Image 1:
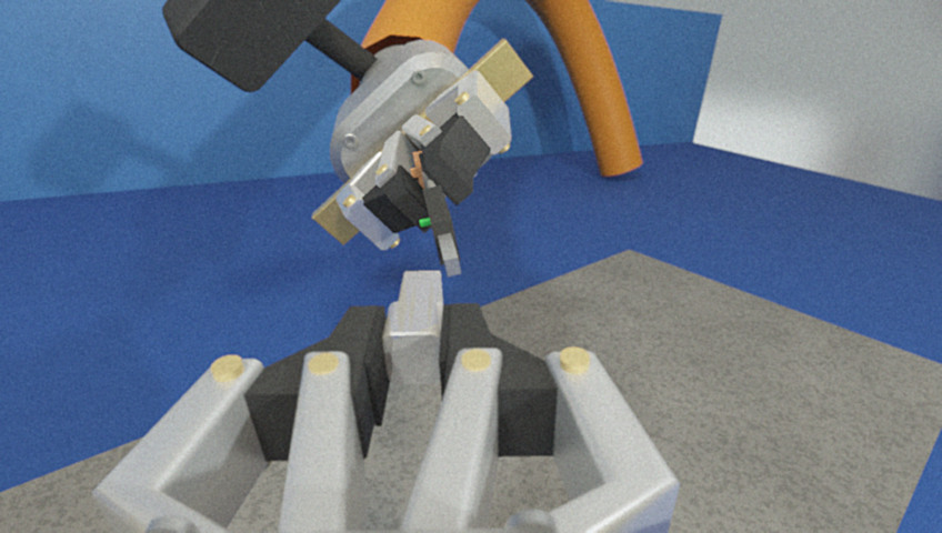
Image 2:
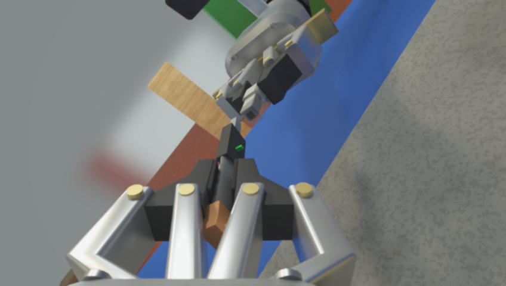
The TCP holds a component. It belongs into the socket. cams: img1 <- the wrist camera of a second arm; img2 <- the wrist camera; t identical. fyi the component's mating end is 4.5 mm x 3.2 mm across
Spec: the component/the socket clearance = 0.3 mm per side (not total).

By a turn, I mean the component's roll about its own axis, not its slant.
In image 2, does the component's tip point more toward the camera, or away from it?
Away
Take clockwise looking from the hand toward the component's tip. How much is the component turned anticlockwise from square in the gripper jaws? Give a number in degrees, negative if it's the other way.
30
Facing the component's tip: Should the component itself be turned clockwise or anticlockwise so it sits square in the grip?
Anticlockwise
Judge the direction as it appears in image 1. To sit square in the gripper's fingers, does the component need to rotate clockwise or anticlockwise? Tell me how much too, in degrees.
30 deg anticlockwise
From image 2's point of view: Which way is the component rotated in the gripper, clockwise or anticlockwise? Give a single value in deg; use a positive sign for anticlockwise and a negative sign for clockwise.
30
